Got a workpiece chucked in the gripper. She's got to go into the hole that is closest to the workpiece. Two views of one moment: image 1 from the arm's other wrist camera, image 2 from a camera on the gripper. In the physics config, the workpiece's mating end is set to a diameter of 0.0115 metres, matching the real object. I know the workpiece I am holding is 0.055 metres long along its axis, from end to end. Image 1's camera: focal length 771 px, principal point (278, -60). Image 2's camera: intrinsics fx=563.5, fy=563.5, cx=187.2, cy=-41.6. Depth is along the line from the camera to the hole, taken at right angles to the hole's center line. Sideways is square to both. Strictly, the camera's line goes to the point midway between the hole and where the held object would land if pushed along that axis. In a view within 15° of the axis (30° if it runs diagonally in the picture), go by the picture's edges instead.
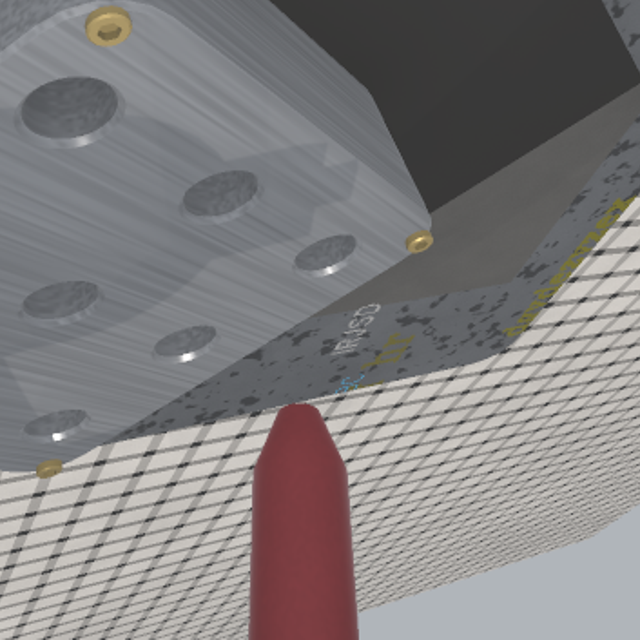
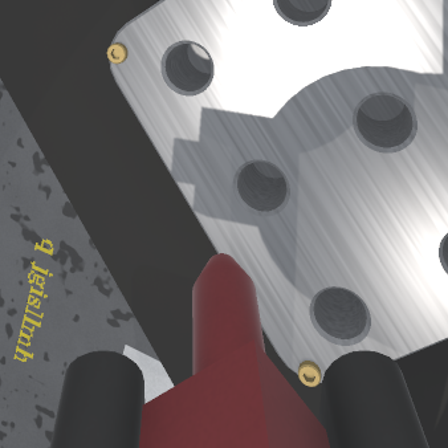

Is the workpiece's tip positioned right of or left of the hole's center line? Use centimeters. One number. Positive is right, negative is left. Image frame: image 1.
0.23

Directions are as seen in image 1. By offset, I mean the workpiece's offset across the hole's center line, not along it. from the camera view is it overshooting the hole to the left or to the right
to the right

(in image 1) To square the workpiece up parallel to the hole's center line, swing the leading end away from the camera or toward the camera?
Toward

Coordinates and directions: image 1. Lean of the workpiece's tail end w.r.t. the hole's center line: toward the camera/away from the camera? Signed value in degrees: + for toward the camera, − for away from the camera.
11

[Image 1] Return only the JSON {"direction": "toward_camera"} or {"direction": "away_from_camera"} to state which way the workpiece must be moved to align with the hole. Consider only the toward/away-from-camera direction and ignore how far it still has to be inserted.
{"direction": "away_from_camera"}

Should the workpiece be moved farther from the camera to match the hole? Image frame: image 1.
Yes

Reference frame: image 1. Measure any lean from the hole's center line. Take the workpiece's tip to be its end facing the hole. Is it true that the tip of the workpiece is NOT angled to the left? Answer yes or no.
yes

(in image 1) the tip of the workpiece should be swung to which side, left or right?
left
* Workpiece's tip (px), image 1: (298, 414)
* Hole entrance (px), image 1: (222, 198)
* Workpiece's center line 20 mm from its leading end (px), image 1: (303, 610)
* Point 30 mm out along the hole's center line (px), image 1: (274, 392)
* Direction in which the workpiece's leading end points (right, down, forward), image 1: [0.00, -0.51, 0.86]
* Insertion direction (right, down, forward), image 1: [-0.28, -0.61, 0.74]
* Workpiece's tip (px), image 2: (221, 266)
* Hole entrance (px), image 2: (261, 188)
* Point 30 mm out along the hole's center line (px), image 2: (236, 252)
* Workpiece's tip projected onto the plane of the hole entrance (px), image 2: (252, 191)
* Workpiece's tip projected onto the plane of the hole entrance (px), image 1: (235, 191)

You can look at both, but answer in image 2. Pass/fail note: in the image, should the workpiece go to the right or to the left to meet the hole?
To the right

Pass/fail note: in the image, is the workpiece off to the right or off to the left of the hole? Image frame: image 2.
Off to the left
